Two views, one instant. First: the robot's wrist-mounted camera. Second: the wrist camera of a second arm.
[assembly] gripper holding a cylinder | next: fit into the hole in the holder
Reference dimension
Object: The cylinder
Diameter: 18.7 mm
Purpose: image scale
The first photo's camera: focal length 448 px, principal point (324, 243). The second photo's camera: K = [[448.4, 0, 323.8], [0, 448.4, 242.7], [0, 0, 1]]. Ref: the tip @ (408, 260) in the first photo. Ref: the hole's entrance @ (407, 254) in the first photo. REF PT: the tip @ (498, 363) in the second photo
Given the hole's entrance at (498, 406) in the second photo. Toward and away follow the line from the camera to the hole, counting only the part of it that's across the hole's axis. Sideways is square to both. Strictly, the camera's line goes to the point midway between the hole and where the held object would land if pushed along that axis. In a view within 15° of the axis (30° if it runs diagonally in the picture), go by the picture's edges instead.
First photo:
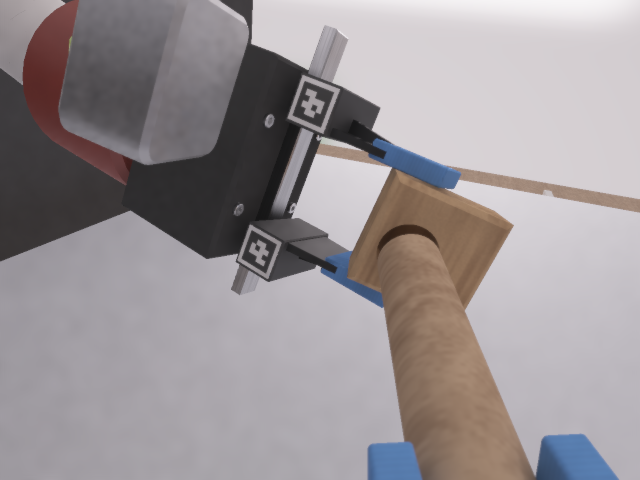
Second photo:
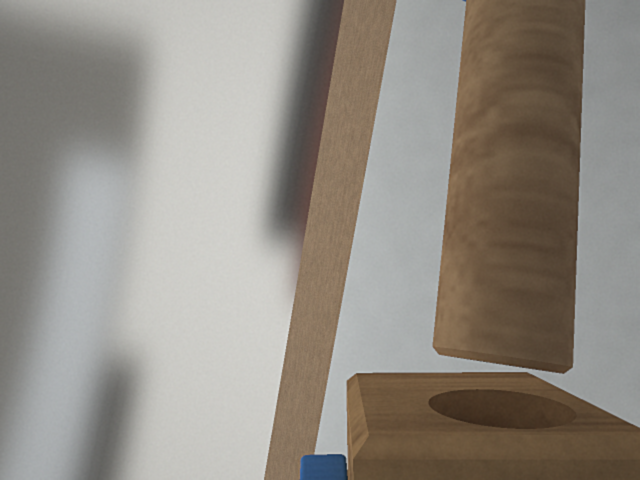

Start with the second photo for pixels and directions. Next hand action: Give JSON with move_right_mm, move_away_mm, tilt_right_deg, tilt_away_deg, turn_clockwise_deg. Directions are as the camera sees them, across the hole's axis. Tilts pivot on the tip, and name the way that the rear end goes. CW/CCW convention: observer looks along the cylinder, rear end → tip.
{"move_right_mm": -0.2, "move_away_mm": 0.2, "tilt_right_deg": -6, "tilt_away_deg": -10, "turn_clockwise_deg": 0}
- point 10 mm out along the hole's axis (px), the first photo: (410, 265)
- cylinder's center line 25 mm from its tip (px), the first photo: (422, 310)
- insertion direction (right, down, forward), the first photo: [0.09, -0.27, 0.96]
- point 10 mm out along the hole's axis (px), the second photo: (495, 335)
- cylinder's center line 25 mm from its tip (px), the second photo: (509, 198)
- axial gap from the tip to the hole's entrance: 6.0 mm
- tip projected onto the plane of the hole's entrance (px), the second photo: (500, 406)
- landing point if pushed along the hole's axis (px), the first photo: (406, 254)
